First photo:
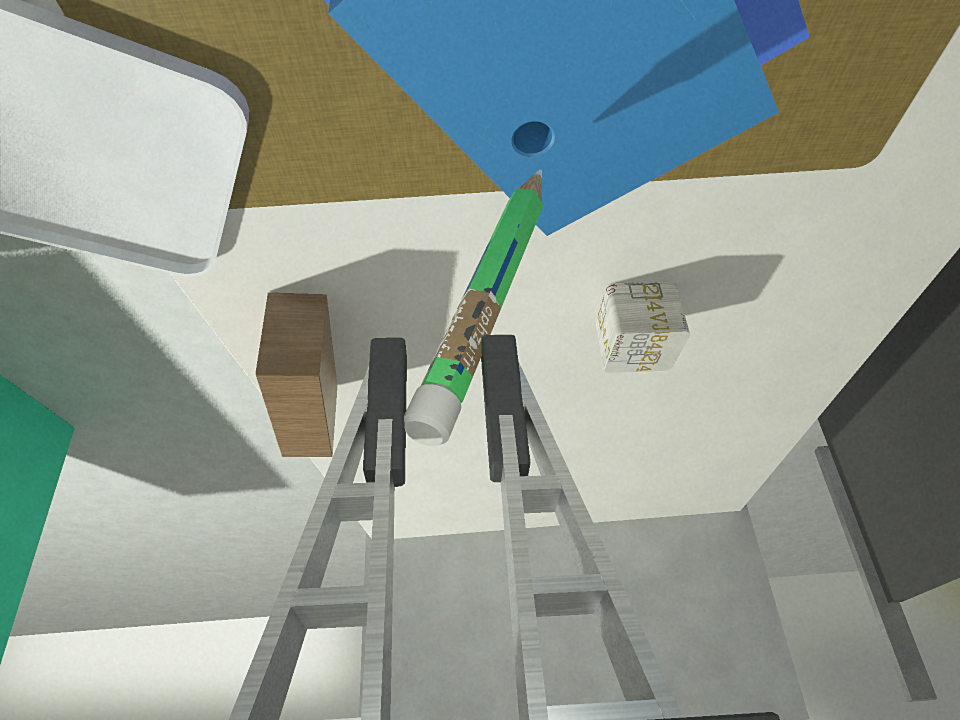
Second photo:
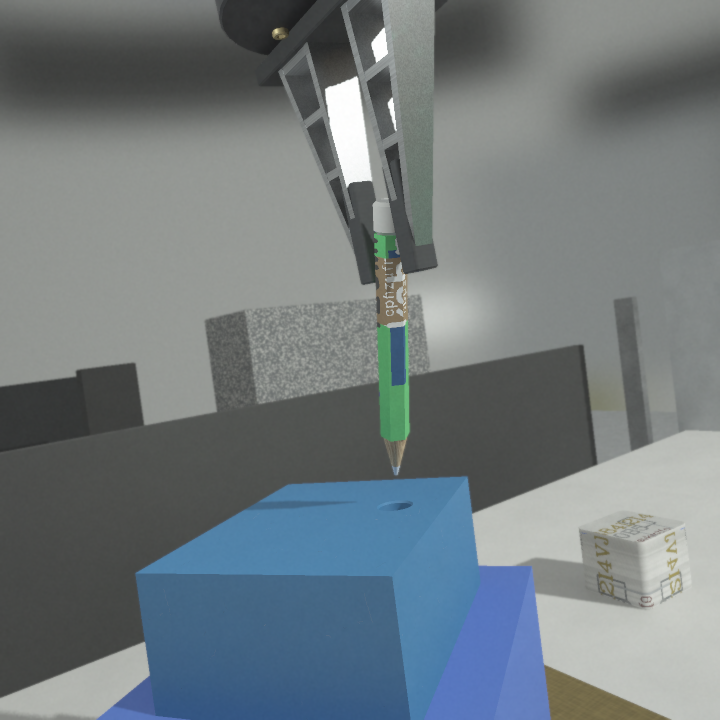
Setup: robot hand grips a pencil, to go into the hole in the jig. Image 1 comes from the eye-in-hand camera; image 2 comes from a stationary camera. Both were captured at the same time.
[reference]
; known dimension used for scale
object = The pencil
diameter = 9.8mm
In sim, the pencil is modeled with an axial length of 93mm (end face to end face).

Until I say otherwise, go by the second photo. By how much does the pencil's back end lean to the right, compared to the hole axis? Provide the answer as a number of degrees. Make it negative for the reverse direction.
5
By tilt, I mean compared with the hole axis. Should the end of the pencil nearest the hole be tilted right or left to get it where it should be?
right
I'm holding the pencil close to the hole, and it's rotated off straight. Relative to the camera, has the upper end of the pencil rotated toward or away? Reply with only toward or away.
toward
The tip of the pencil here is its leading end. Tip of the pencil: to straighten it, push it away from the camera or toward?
Toward
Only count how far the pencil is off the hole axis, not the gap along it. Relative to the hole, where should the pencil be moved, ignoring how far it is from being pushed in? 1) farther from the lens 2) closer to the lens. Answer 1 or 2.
2
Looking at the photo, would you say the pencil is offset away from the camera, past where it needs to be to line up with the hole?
Yes
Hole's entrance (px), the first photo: (533, 139)
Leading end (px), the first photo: (540, 170)
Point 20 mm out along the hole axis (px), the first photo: (540, 188)
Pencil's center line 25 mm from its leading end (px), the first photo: (516, 223)
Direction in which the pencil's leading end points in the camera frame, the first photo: [0.30, -0.73, 0.62]
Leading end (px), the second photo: (396, 474)
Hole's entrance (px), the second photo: (395, 505)
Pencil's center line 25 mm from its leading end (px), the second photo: (394, 410)
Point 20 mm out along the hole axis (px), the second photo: (387, 447)
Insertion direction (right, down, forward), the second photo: [0.13, 0.99, 0.03]
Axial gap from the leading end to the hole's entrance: 10 mm
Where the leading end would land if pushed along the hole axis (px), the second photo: (399, 502)
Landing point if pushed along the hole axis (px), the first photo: (536, 147)
